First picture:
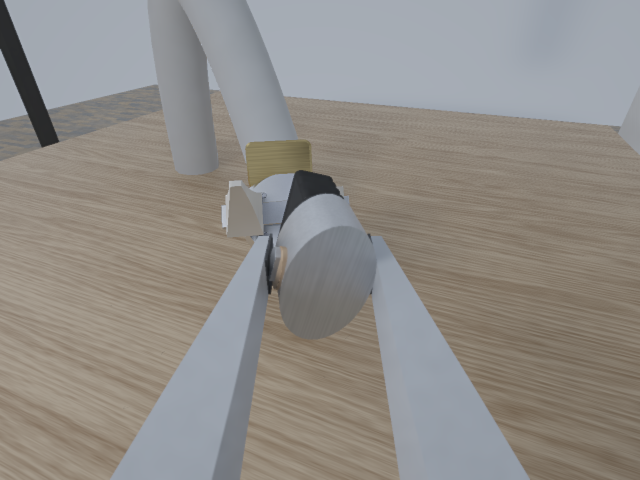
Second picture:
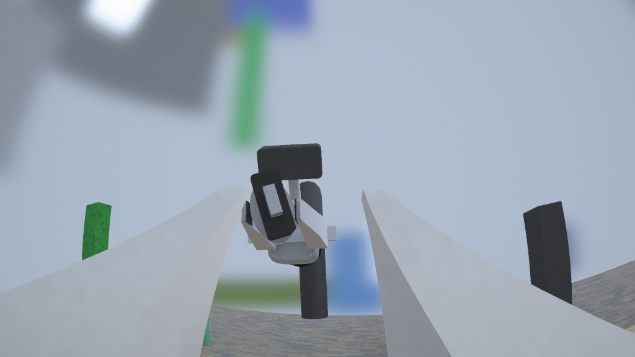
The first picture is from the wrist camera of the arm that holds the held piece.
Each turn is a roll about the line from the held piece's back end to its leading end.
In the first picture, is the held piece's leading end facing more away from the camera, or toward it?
Away
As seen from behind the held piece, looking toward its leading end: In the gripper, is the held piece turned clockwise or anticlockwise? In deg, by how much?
16° clockwise
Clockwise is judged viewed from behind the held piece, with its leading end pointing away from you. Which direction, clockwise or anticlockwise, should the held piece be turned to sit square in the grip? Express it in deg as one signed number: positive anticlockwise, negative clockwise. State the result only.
16
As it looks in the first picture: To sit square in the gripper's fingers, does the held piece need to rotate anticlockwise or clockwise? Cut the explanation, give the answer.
Anticlockwise
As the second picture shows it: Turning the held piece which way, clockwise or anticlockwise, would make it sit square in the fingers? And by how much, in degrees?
16° clockwise
